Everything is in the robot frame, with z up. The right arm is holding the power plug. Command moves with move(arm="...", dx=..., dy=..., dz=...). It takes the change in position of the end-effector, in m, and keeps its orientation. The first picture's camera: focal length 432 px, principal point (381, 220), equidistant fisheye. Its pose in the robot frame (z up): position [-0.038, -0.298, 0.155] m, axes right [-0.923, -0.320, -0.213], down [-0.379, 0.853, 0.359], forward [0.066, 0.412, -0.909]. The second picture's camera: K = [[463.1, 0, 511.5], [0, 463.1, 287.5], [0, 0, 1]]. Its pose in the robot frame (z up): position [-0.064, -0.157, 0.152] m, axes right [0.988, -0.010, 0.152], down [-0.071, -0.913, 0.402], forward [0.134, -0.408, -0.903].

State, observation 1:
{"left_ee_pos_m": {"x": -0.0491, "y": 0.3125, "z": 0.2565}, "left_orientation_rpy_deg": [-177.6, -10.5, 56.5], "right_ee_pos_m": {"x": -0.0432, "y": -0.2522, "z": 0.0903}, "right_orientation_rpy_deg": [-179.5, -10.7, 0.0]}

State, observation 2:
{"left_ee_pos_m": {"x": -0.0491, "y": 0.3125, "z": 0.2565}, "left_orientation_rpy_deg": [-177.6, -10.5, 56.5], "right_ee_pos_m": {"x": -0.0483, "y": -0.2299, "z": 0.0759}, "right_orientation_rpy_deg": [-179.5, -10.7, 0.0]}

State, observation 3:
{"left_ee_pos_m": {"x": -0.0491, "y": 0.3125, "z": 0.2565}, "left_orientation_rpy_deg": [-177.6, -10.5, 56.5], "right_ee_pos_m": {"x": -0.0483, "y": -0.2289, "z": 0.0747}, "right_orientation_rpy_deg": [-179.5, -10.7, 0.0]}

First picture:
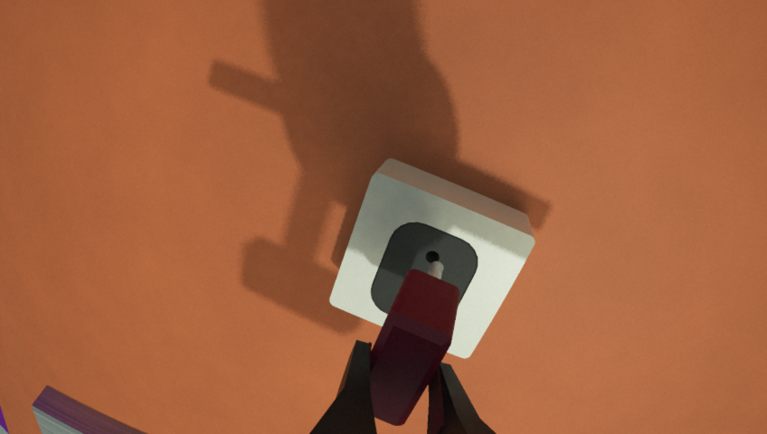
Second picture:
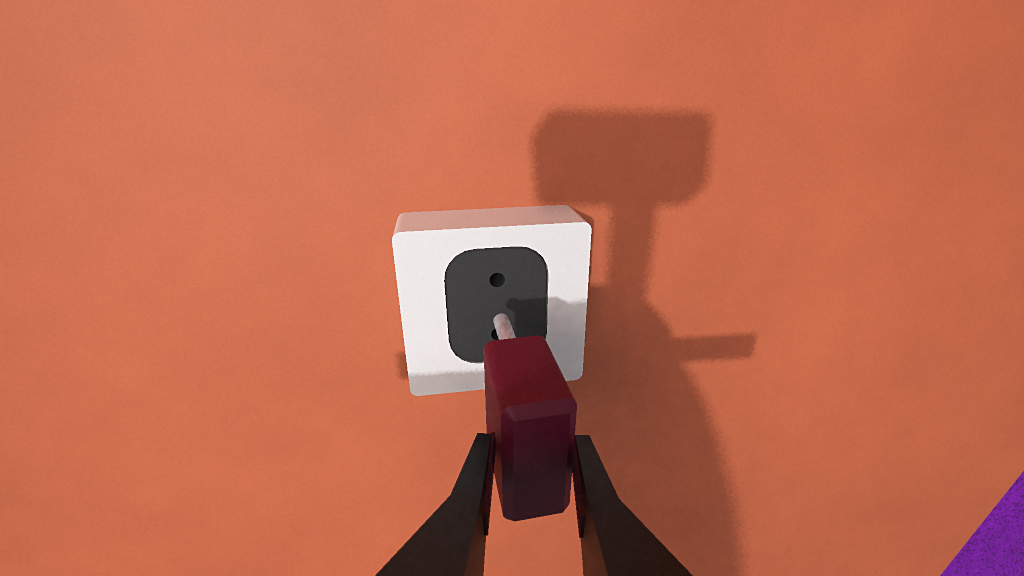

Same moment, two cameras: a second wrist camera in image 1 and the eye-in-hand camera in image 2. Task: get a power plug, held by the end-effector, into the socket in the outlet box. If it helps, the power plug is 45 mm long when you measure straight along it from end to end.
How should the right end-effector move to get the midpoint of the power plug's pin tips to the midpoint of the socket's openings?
move(arm="right", dx=0.0012, dy=0.0050, dz=-0.0159)

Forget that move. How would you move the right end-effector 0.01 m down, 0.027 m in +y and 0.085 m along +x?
move(arm="right", dx=0.0850, dy=0.0270, dz=-0.0100)

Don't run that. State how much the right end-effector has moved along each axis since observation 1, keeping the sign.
{"x": -0.0051, "y": 0.0233, "z": -0.0156}
